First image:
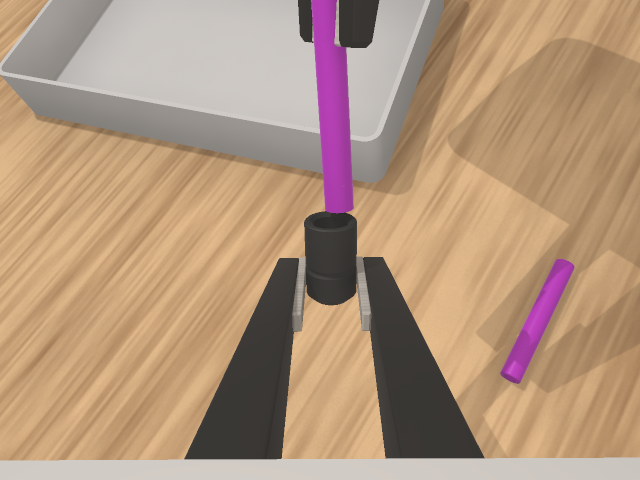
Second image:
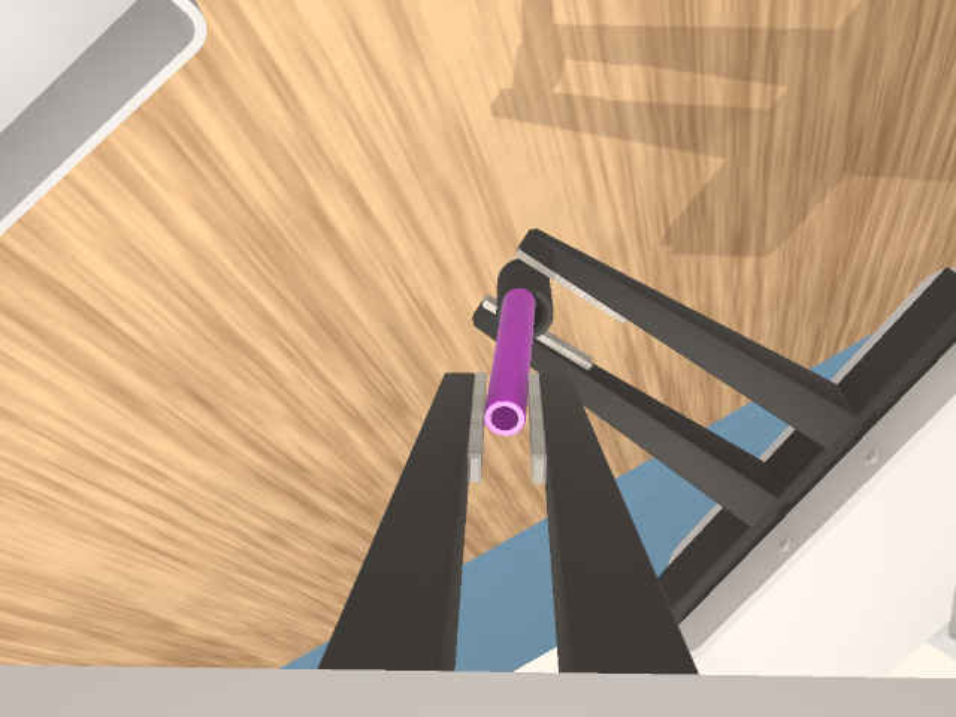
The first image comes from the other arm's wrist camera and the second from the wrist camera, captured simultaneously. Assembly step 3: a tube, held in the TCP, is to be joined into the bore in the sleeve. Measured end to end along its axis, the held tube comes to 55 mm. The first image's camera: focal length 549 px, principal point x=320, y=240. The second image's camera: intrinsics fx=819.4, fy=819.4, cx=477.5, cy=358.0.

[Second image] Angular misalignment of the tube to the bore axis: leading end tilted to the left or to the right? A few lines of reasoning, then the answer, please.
Leading end at x=519, y=303
50 mm back along its center line: x=506, y=406
If it were straight, that would be at x=522, y=402
The difference has a component of 16.5 px to the left
At about 5.17 px/mm, that's 16.5 / 5.17 = 3.2 mm
Its back end leans asin(3.2 / 50) = 4° that way, so its leading end points to the right
So: right
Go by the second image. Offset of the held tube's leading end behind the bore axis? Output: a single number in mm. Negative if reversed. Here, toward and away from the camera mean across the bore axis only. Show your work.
The second image: leading end at x=519, y=303, bore at x=525, y=314
The first image: leading end at x=339, y=208, bore at x=330, y=220
Let g be the gap along the axis, d the offset away from the second image's camera, and s the offset to the right in the second image
s ≈ -1.3 mm
In the second image it looks -2.9 mm out along the axis: 0.4 g + 0.92 d + 0.01 s = -2.9
In the first image it looks 3.2 mm out along the axis: 0.92 g - 0.22 d - 0.32 s = 3.2
Solving: g = 2.1 mm, d = -4.0 mm
So: -4.0
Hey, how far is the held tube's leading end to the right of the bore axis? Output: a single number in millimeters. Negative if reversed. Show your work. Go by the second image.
Leading end at x=519, y=303, bore at x=525, y=314
Gap along the axis ≈ 2.1 mm
Pushed straight in, it lands at x=519, y=300
Its miss has a component of 5.3 px to the left
Scale that way ≈ 3.99 px/mm
Offset = 5.3 / 3.99 = 1.3 mm
So: -1.3
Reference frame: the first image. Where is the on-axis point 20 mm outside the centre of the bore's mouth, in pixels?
x=329, y=148
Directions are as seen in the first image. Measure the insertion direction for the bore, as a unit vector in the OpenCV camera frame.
[0.02, 0.91, 0.42]
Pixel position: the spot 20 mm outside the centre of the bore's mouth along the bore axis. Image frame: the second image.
x=526, y=348
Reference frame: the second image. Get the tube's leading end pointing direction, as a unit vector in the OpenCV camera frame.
[0.09, -0.46, 0.88]
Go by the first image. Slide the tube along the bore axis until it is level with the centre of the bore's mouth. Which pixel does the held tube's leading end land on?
x=339, y=215
